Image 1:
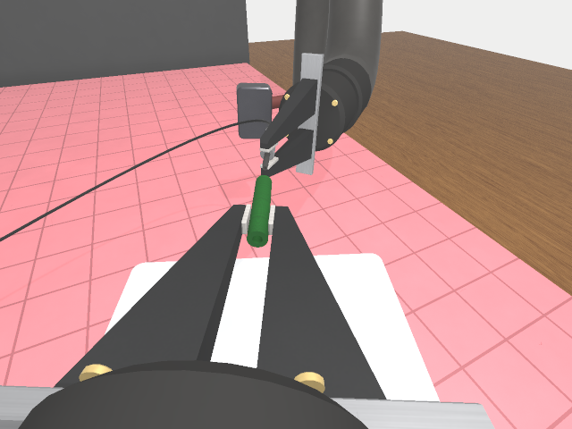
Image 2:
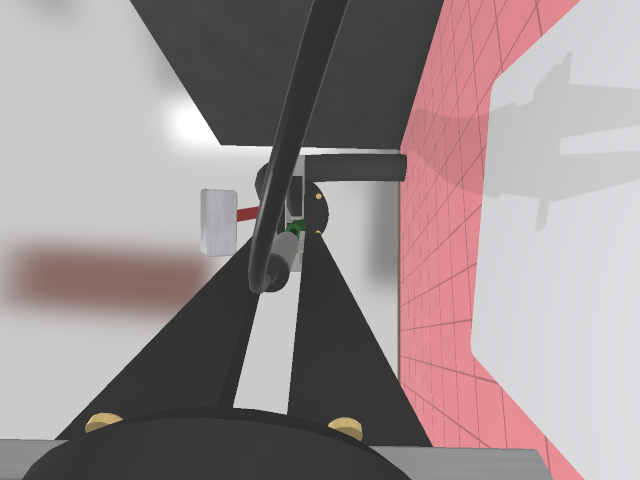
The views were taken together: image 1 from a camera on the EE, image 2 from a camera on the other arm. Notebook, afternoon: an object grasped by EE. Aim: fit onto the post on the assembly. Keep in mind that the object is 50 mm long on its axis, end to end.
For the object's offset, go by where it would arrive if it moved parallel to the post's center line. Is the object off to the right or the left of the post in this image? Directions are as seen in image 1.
The right
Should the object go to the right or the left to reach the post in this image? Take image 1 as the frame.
The left
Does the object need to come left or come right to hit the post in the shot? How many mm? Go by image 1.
Left, 1.0 mm
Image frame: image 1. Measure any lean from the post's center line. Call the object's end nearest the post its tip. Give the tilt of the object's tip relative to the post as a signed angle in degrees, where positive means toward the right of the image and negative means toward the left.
-2°
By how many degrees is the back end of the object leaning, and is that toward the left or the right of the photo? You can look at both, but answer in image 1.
2°, toward the right.
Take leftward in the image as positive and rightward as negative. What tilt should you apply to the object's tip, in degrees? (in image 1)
-2°
